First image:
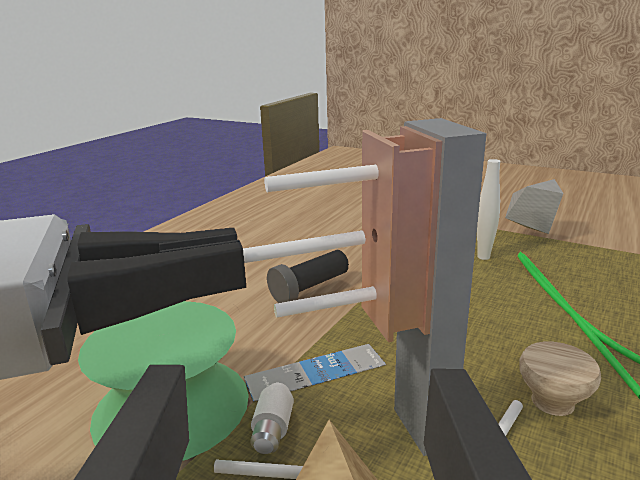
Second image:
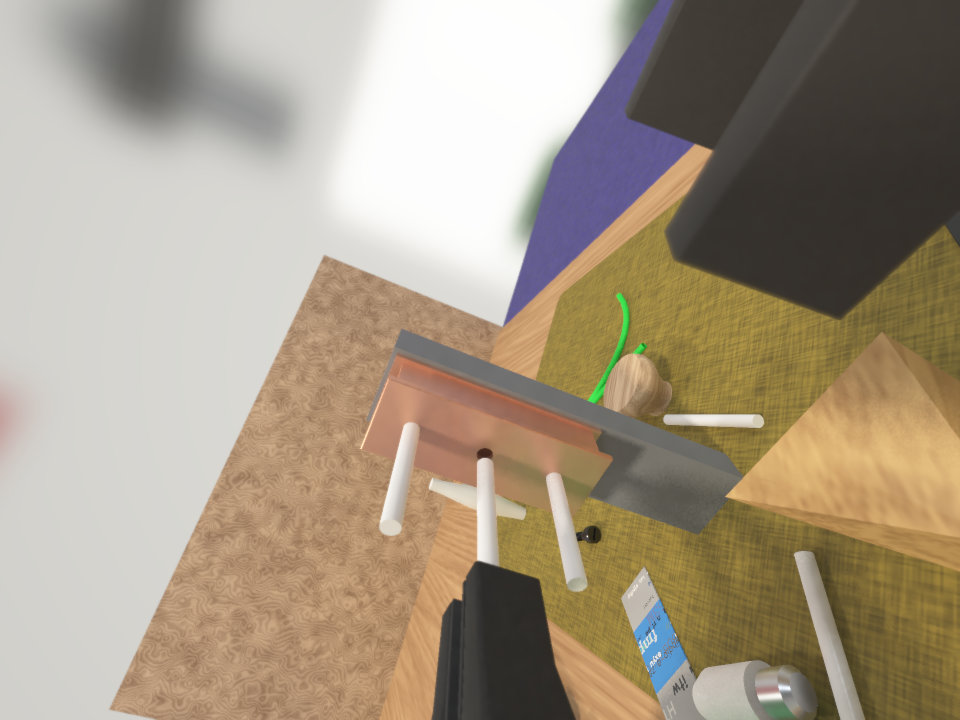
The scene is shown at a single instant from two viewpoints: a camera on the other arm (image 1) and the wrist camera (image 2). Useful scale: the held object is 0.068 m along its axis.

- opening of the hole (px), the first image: (374, 235)
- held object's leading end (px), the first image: (362, 237)
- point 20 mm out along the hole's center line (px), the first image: (333, 241)
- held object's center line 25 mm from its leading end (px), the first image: (310, 245)
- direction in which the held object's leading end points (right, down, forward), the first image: [0.96, -0.15, 0.25]
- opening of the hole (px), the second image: (484, 454)
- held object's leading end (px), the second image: (485, 464)
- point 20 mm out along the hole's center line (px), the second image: (485, 490)
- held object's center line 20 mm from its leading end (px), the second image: (486, 502)
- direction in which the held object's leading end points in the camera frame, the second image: [-0.01, -0.44, 0.90]
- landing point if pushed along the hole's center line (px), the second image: (484, 455)
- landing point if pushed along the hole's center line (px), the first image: (374, 235)
